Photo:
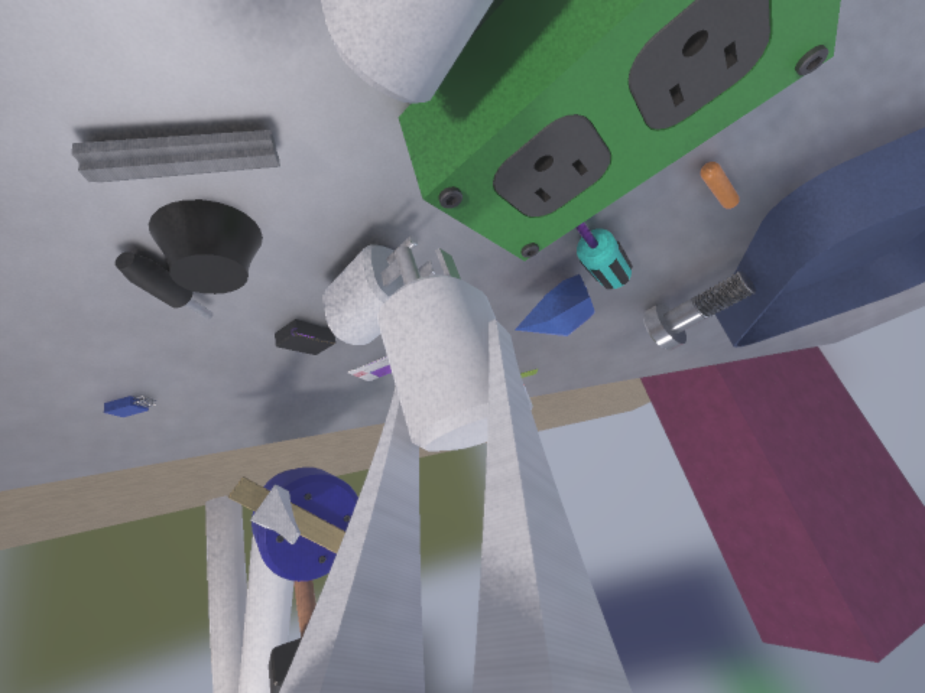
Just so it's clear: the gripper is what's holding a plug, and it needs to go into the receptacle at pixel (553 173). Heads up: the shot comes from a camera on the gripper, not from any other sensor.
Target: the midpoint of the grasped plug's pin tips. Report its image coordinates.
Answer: (416, 258)
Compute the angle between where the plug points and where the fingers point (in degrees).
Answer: 27°
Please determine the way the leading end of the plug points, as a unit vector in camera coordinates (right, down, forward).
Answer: [-0.32, -0.86, 0.39]
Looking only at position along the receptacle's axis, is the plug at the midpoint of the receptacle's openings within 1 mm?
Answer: no
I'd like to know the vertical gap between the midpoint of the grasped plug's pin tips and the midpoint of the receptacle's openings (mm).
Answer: 11.6 mm
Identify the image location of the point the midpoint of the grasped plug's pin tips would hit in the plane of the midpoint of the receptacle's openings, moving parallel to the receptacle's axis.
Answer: (407, 226)
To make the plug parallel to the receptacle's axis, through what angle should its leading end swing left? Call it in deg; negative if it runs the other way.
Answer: -4
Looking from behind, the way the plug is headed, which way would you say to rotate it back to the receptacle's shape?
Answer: Counterclockwise.
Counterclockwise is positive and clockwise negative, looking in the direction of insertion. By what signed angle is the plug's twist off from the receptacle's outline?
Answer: -6°
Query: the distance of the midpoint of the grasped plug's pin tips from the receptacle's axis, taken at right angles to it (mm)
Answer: 44.9 mm
